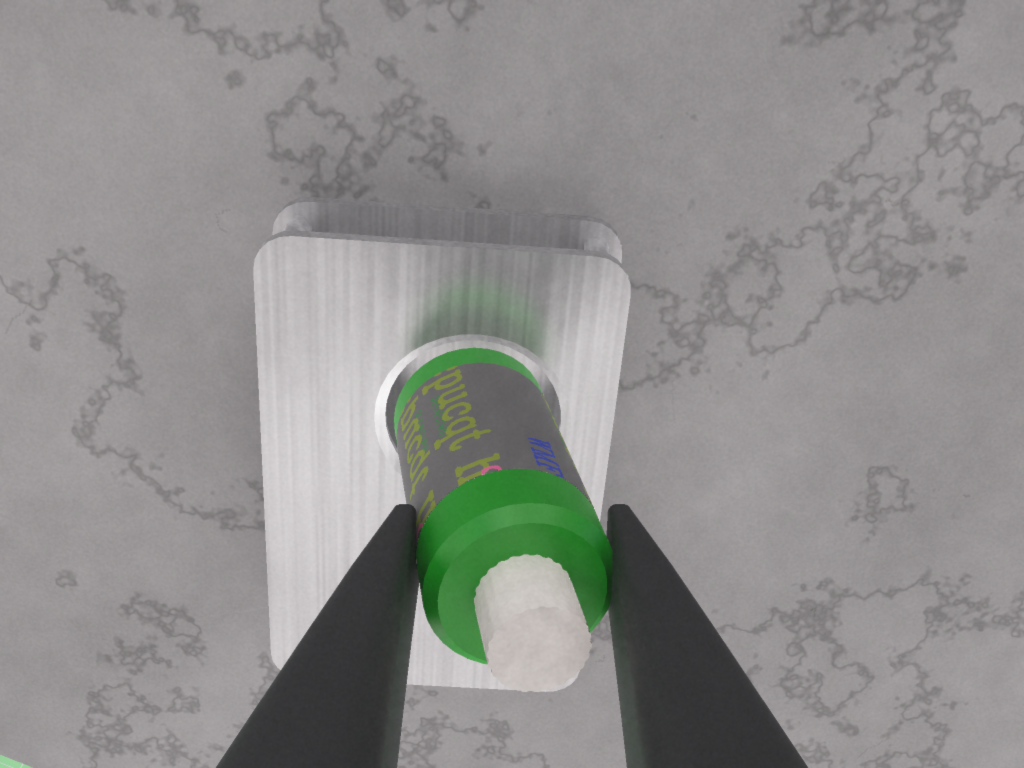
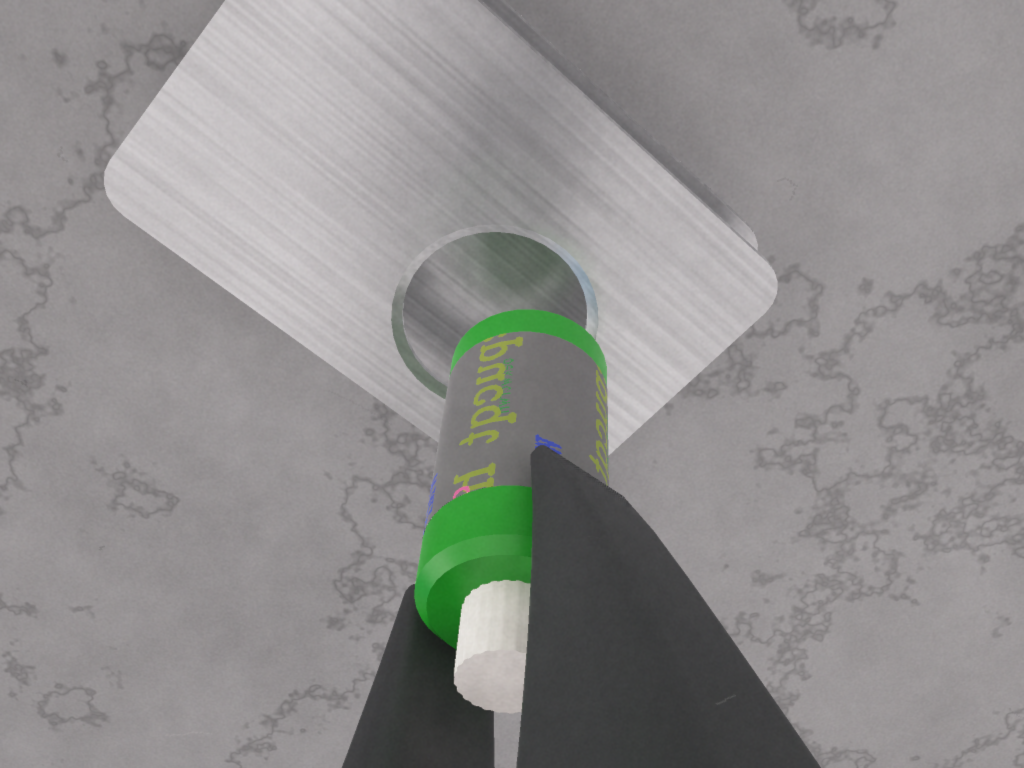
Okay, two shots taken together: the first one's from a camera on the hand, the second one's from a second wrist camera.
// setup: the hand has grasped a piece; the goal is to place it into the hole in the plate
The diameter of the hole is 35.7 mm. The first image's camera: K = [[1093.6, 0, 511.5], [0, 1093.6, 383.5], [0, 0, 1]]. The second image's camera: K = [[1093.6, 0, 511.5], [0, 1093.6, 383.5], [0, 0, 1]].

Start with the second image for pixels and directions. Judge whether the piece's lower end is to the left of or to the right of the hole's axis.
Right
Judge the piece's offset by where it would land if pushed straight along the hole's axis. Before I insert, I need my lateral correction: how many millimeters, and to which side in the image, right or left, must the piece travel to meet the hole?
6.5 mm, left
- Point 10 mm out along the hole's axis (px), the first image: (471, 449)
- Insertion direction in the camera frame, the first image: [0.00, -0.48, 0.88]
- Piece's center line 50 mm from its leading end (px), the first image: (513, 563)
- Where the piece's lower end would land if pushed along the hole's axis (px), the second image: (528, 343)
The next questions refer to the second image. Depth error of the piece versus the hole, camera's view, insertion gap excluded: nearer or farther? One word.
farther
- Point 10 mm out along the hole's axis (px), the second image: (494, 346)
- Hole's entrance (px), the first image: (472, 422)
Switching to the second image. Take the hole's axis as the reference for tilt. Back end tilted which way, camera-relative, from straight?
Away from the camera.
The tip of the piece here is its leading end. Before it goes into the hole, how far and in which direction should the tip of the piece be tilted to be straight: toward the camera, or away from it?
10° away from the camera
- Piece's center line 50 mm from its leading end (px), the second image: (514, 570)
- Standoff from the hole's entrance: 9.5 mm
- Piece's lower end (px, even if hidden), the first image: (468, 412)
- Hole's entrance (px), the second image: (494, 322)
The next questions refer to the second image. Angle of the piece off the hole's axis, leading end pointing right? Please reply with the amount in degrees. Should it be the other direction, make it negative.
4
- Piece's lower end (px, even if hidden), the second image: (529, 366)
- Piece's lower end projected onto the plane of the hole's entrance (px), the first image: (470, 388)
